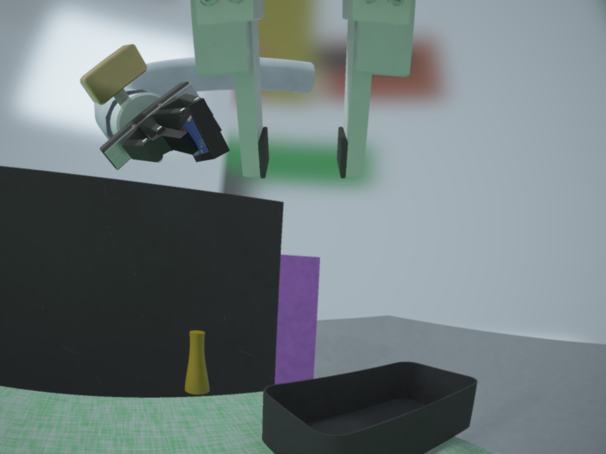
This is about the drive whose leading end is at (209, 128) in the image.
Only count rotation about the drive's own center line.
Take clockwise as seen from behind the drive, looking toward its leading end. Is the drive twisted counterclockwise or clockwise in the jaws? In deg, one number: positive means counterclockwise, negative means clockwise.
12

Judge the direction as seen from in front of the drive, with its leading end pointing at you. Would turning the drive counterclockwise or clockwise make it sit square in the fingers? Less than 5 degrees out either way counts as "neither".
Counterclockwise

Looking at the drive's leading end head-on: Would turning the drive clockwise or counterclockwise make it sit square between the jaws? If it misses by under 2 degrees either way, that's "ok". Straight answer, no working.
Counterclockwise
